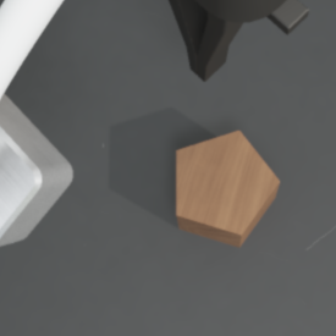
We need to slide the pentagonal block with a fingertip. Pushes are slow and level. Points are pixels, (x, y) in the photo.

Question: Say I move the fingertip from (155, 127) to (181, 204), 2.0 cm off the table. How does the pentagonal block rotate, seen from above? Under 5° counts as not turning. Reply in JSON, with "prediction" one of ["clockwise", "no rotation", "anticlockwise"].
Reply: {"prediction": "anticlockwise"}
